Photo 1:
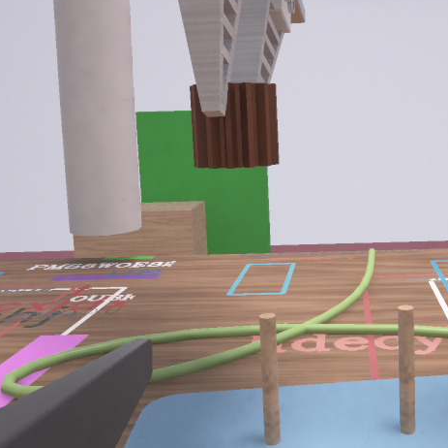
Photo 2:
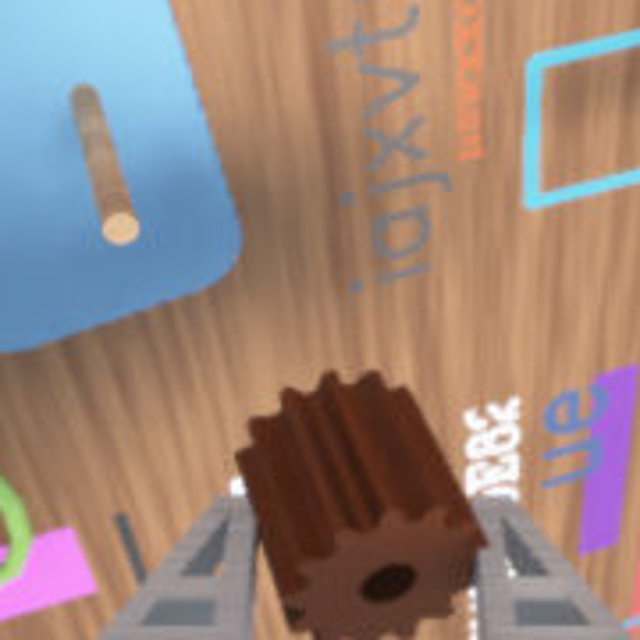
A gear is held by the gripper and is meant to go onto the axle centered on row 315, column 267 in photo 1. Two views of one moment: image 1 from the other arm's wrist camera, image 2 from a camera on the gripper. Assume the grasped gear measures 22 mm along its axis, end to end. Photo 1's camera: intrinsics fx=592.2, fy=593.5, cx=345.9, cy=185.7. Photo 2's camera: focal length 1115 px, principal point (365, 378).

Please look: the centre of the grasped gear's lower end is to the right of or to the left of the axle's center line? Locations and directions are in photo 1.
Left
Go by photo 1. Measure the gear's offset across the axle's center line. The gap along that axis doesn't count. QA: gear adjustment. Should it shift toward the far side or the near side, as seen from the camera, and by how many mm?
Far side, 16.2 mm
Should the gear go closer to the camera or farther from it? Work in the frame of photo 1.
Farther
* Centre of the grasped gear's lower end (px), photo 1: (237, 165)
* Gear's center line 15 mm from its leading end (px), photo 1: (234, 110)
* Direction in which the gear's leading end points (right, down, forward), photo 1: [0.03, 0.99, 0.11]
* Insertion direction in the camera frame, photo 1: [0.03, 0.99, 0.11]
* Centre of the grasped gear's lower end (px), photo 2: (330, 443)
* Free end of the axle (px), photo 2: (121, 228)
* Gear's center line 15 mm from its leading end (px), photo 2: (368, 535)
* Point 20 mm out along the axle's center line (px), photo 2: (143, 309)
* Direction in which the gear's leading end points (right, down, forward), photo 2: [-0.31, -0.64, 0.71]
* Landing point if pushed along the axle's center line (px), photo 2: (238, 223)
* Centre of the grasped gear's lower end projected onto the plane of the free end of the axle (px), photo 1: (245, 335)
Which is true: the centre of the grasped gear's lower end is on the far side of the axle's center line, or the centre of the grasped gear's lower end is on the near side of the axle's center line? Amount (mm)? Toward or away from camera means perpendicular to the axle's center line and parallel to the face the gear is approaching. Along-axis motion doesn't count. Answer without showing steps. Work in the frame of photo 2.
5.6 mm to the far side
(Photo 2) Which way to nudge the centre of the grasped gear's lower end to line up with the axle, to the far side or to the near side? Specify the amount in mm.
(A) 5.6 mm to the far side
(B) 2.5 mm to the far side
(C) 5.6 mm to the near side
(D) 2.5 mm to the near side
C
